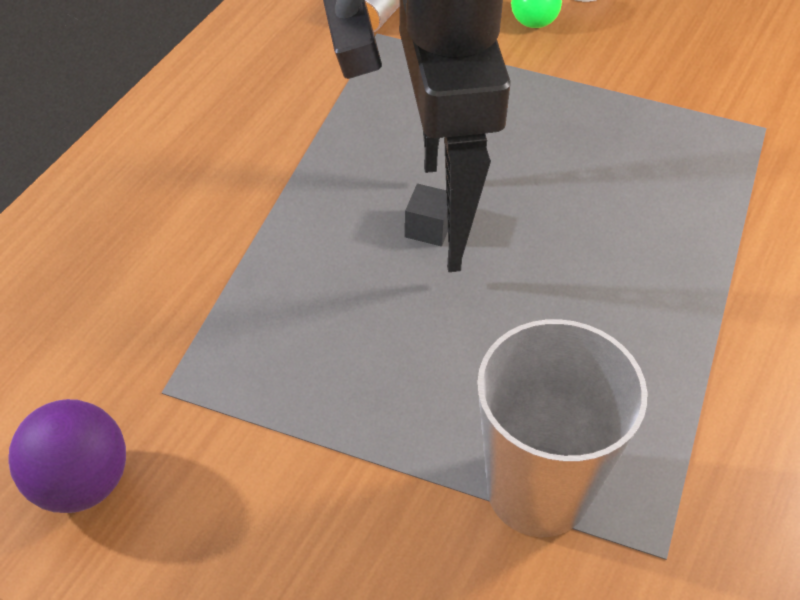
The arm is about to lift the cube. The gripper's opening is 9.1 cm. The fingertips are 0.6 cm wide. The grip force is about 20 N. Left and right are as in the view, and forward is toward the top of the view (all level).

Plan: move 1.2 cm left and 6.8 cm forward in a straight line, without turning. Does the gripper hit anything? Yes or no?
Yes
